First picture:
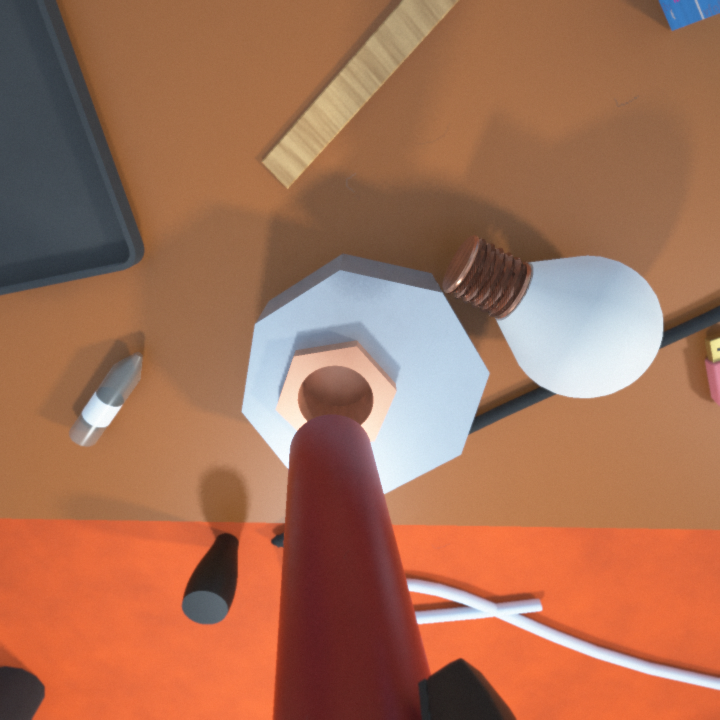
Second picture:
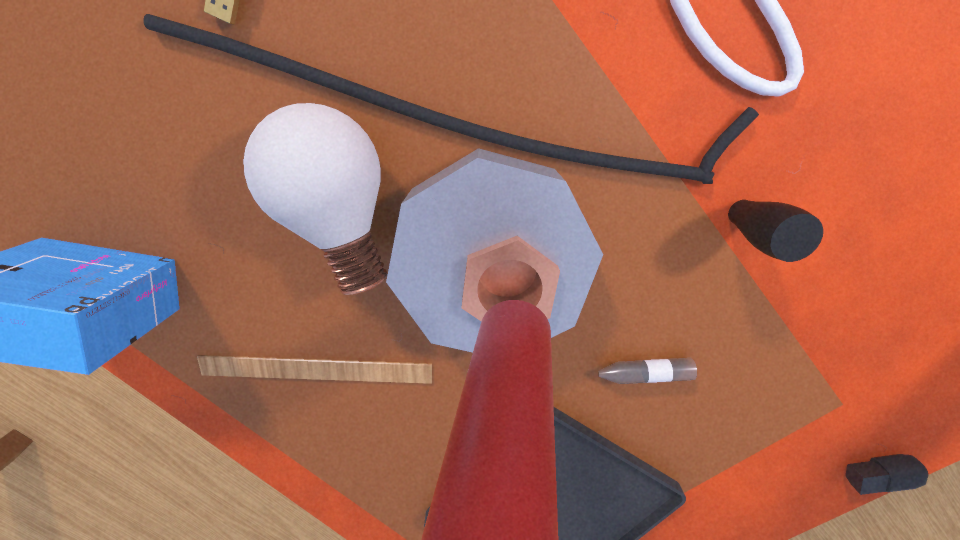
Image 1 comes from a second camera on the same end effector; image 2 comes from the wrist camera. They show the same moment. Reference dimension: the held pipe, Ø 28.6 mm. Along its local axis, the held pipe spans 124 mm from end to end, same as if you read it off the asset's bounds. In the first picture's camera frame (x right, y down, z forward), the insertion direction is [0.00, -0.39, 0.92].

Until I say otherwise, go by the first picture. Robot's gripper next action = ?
Swing the held pipe's back end 5° to the left and 5° away from the viewer, pivoting on its tip. Then slide it straight in.
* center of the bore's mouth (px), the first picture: (335, 400)
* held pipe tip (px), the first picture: (330, 452)
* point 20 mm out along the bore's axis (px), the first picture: (333, 424)
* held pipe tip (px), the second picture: (515, 331)
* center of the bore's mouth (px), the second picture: (509, 290)
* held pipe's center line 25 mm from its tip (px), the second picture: (511, 367)
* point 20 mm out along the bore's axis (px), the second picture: (512, 309)
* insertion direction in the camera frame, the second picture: [0.00, -0.39, 0.92]
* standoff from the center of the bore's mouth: 3.95 cm
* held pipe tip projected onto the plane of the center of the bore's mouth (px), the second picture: (509, 290)
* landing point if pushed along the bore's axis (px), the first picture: (336, 400)
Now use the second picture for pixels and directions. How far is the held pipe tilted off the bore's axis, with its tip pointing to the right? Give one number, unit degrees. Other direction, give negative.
7
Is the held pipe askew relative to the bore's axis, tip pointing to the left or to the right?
right
